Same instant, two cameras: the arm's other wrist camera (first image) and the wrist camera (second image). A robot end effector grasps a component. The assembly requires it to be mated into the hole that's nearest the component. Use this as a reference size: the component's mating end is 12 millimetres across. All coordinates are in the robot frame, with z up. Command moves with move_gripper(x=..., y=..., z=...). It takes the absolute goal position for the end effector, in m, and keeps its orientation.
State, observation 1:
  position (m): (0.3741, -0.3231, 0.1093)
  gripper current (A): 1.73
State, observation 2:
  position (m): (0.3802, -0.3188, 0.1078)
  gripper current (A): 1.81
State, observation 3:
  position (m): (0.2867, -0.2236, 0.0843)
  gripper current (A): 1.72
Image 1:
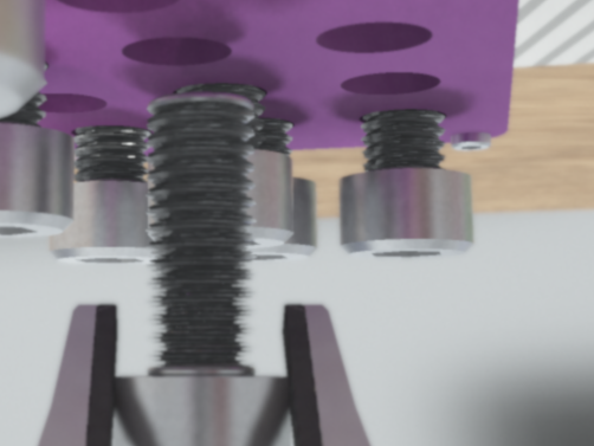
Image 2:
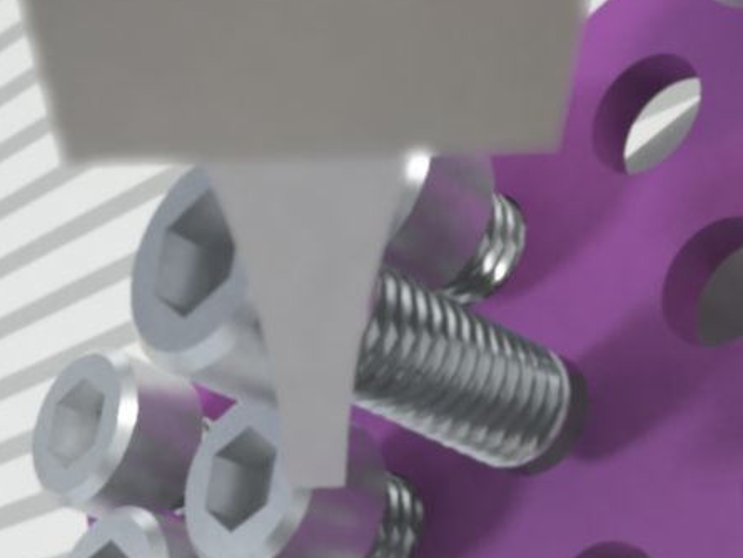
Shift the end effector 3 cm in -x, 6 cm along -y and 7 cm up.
move_gripper(x=0.2567, y=-0.2836, z=0.1543)
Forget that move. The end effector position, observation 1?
(0.3741, -0.3231, 0.1093)
